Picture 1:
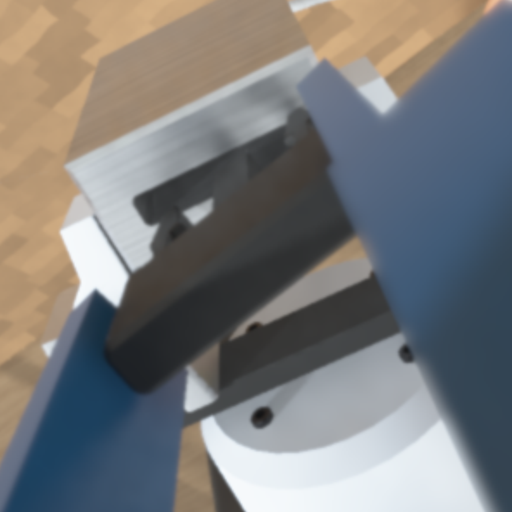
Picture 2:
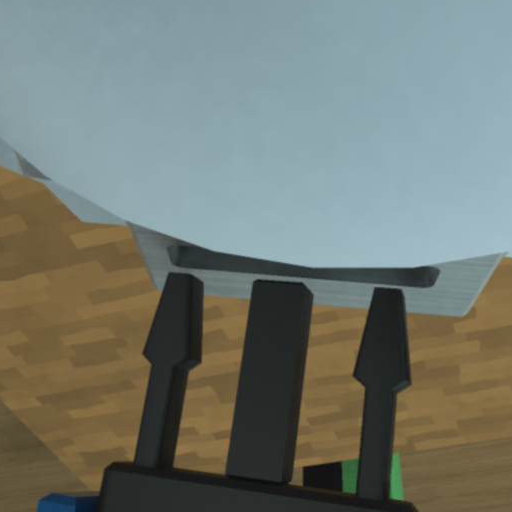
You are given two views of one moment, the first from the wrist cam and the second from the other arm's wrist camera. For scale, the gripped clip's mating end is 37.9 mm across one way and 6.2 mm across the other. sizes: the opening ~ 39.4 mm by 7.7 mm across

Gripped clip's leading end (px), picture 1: (240, 173)
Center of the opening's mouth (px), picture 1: (228, 171)
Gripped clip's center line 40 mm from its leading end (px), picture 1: (243, 254)
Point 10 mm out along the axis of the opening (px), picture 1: (231, 196)
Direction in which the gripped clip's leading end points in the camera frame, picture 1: [0.00, -0.14, 0.99]
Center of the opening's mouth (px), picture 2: (302, 267)
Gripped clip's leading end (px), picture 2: (284, 284)
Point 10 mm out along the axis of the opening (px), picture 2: (296, 332)
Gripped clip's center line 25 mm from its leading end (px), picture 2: (260, 468)
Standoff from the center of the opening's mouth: 3.1 mm
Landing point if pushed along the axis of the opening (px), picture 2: (286, 265)
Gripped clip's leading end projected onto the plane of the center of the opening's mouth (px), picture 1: (239, 166)
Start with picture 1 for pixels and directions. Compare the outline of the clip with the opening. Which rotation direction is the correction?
Clockwise
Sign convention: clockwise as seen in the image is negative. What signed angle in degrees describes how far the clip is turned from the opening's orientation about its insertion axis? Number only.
12
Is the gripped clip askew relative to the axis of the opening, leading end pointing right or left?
Right
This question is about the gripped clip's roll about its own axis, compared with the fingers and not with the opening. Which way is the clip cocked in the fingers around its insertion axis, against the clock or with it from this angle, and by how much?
With the clock, 6°
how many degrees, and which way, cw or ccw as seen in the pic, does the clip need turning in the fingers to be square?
6° ccw
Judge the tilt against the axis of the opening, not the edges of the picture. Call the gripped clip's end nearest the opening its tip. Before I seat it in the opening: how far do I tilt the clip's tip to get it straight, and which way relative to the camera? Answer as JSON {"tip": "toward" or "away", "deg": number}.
{"tip": "toward", "deg": 12}
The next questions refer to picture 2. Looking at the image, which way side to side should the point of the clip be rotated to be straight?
Left
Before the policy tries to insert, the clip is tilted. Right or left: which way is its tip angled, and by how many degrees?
Right, 2 degrees
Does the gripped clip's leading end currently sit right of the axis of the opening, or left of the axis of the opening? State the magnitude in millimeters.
Left, 2.4 mm
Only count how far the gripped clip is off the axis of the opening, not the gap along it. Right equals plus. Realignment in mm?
2.4 mm
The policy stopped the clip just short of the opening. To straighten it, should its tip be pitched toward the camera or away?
Its tip should be pitched away from the camera.
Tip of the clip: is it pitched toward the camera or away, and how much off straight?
Toward, 12°
